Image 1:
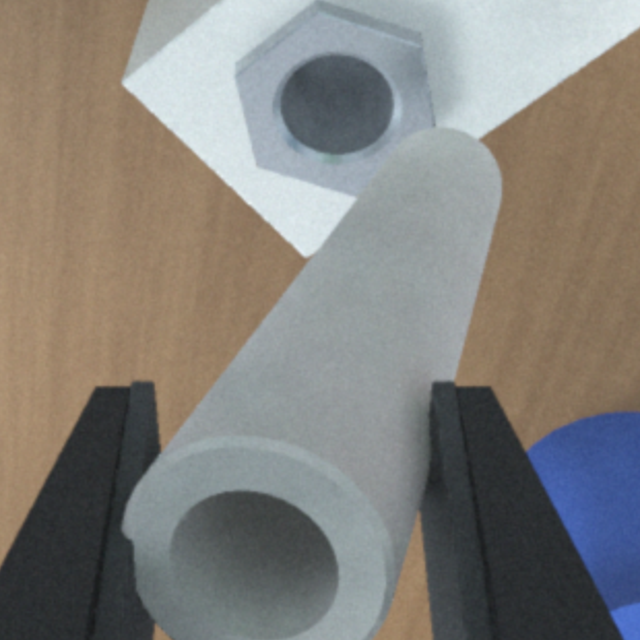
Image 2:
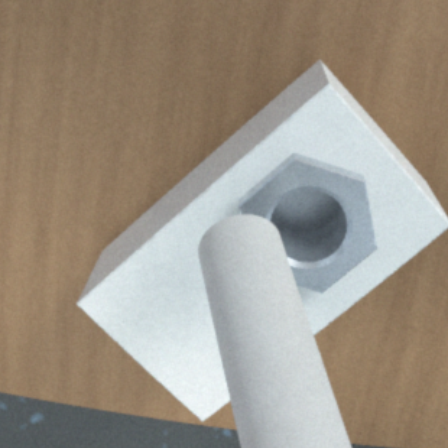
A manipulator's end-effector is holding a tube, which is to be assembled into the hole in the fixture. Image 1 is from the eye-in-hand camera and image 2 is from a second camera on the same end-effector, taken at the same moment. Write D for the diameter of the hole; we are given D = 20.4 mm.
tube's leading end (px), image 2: (239, 247)
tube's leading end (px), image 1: (442, 186)
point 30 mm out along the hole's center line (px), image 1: (337, 201)
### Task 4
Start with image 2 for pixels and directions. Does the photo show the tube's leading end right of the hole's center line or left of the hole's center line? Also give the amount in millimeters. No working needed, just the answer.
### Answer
left, 17.2 mm
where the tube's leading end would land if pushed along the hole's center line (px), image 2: (242, 218)
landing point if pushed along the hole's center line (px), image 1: (433, 124)
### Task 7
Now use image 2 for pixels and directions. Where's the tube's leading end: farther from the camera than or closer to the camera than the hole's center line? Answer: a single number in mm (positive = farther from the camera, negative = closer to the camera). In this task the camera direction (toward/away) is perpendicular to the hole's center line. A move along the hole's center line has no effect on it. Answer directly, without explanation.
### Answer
-3.1
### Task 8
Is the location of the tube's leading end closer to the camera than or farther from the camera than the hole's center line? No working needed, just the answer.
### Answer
closer
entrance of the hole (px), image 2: (308, 228)
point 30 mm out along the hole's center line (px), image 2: (314, 273)
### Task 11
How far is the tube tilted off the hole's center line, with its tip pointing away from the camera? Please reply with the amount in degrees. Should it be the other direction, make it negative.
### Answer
-19.8
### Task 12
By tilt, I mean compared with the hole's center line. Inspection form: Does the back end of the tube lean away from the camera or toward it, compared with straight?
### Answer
The back end leans 19.8° away from the camera.
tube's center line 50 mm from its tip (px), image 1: (400, 272)
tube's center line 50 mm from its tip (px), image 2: (285, 412)
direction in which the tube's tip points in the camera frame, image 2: [-0.22, -0.59, 0.78]
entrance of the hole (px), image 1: (337, 109)
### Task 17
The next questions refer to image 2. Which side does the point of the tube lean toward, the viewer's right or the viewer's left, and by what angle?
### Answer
The viewer's left, 10.9°
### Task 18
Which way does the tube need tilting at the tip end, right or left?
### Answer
Right
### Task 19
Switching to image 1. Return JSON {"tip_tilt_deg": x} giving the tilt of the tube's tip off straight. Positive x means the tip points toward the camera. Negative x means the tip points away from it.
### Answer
{"tip_tilt_deg": -20.6}
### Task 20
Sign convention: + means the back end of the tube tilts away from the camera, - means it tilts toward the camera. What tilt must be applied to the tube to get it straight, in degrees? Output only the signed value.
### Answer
+20.6
